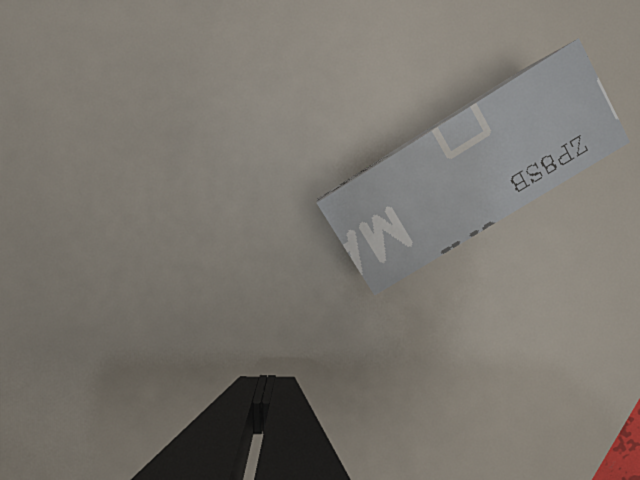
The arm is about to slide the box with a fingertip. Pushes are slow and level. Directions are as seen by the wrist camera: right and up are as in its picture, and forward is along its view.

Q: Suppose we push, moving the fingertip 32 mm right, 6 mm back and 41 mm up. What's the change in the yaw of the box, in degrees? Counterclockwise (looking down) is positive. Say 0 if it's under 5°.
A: 0
